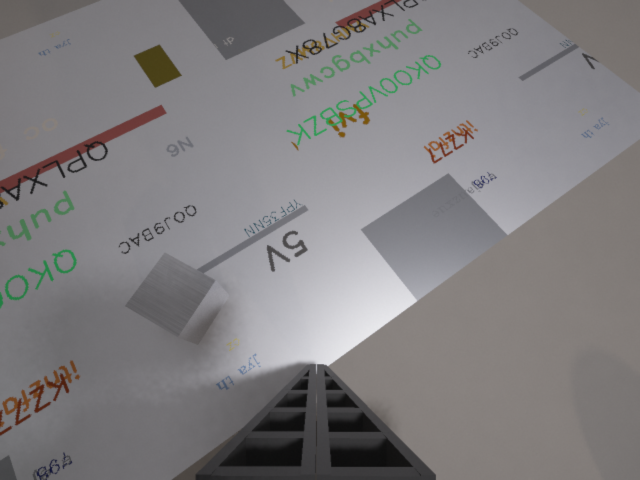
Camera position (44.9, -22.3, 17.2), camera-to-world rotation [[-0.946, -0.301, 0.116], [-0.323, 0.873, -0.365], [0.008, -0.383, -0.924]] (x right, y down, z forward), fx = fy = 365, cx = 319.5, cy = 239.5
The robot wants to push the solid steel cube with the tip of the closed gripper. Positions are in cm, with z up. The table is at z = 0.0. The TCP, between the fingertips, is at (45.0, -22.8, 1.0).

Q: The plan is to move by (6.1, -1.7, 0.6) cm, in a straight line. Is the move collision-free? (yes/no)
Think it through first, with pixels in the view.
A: Path of the gripper's tip: (316, 376) to (197, 290)
Height above the table: 1.0 cm to 1.6 cm
After 5.0 cm, a finger hits the solid steel cube at (202, 297).
Answer: no

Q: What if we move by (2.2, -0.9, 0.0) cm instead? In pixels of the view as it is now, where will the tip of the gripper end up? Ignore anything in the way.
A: (274, 338)

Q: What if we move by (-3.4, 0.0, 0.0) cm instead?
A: (395, 405)

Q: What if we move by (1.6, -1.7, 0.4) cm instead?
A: (294, 323)
